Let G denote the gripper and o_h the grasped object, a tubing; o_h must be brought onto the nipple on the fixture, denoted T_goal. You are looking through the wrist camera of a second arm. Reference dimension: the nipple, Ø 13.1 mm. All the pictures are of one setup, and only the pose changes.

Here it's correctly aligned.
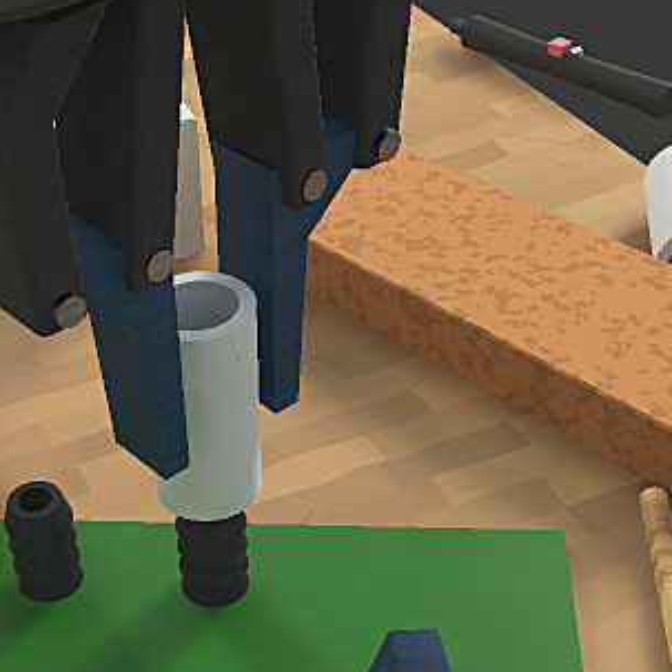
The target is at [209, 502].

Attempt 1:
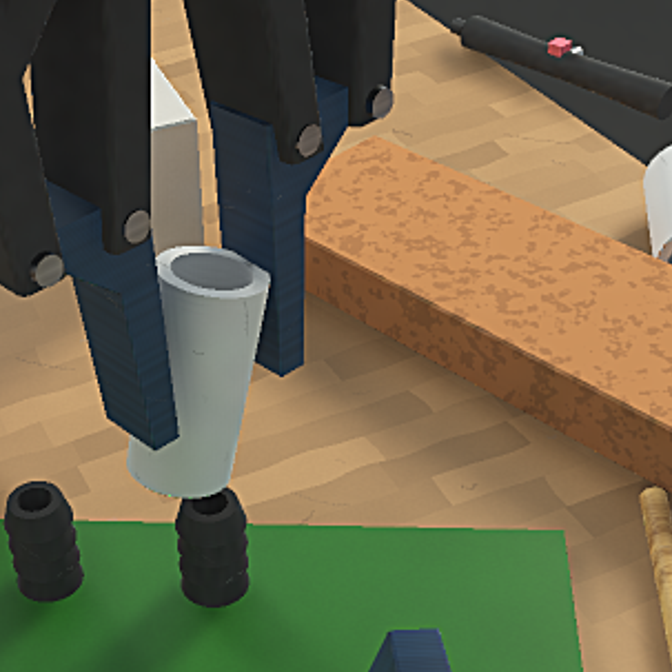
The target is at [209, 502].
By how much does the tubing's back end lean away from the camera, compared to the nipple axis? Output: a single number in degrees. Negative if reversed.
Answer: +8
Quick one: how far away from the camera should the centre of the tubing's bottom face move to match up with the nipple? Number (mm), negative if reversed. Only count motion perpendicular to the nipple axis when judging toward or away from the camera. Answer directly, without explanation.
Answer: -2.5

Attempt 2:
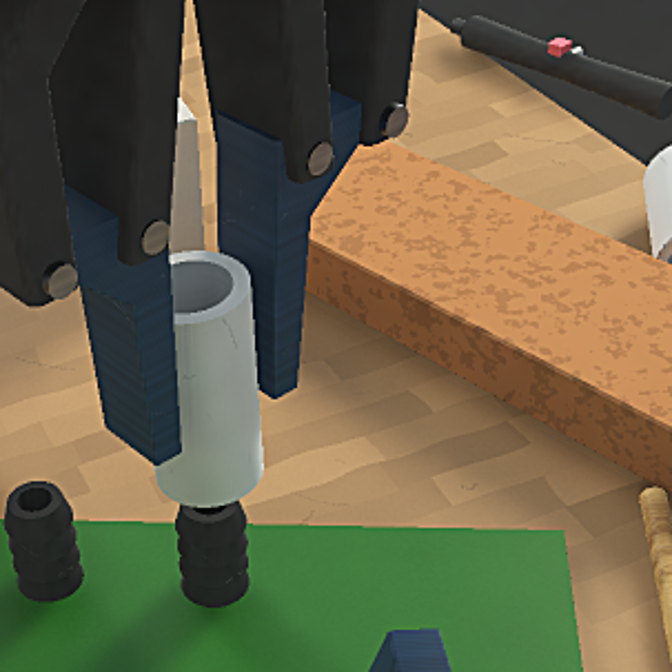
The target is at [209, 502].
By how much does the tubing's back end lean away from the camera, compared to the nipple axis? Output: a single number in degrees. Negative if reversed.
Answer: -1
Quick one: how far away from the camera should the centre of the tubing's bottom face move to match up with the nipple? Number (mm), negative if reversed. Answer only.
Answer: +2.8

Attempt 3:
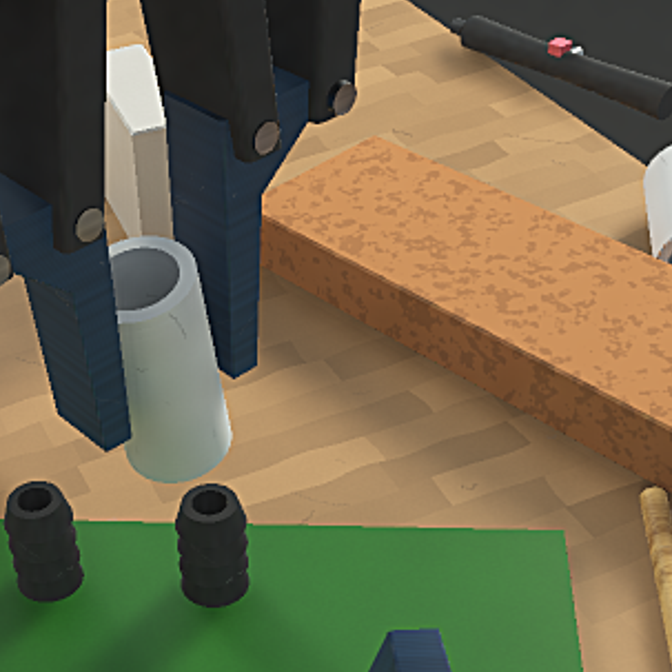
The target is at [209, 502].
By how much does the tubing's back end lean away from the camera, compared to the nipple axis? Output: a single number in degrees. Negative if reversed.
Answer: -9
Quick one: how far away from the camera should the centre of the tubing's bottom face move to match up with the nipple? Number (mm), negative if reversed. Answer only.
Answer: -2.6

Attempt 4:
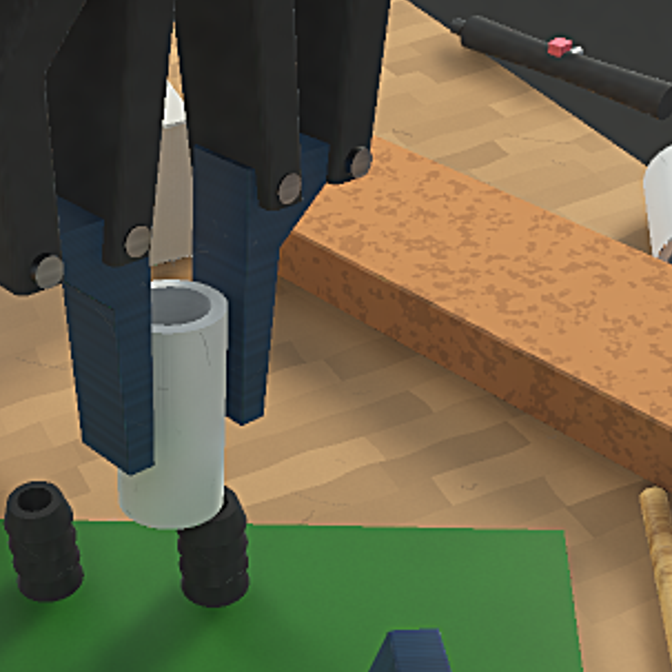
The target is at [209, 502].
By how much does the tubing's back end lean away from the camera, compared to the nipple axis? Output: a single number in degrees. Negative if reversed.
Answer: +7
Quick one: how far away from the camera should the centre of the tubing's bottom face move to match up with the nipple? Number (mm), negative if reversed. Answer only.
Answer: +0.7

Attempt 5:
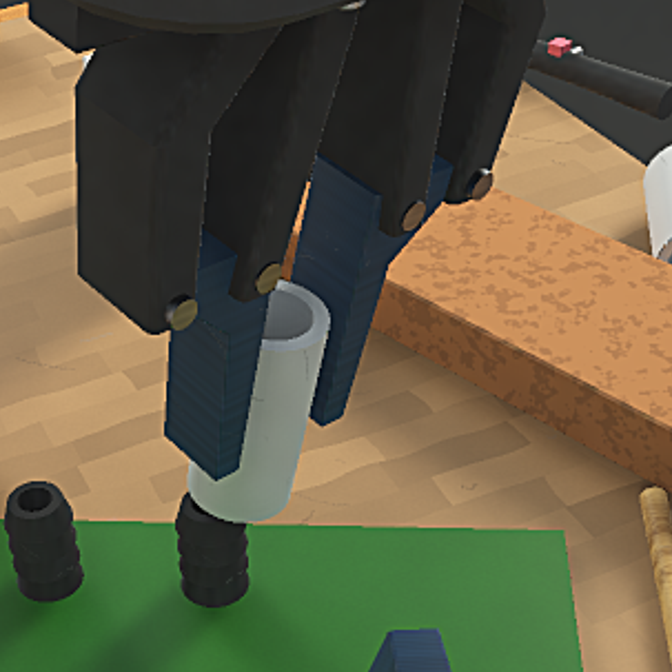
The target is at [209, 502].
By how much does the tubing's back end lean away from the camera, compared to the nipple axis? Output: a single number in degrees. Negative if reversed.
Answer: -2
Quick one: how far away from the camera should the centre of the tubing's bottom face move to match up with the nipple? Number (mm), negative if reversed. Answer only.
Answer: -1.9

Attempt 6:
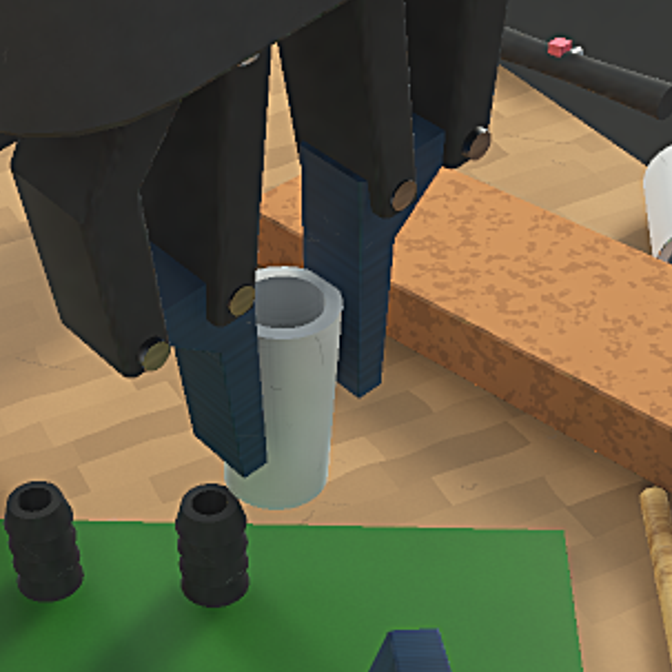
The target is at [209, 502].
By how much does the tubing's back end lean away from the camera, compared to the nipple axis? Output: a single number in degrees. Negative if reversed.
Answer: -3
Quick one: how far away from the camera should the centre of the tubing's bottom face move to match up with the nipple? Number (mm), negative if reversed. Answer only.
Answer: -5.0

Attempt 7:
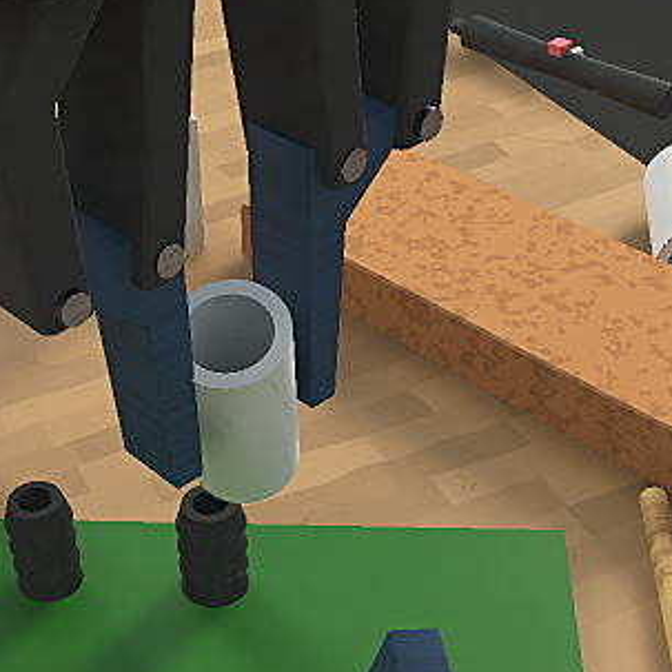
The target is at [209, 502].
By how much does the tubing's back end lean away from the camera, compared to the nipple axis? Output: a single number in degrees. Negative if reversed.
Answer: -21
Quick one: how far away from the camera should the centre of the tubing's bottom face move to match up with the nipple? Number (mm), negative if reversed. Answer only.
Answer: +0.2
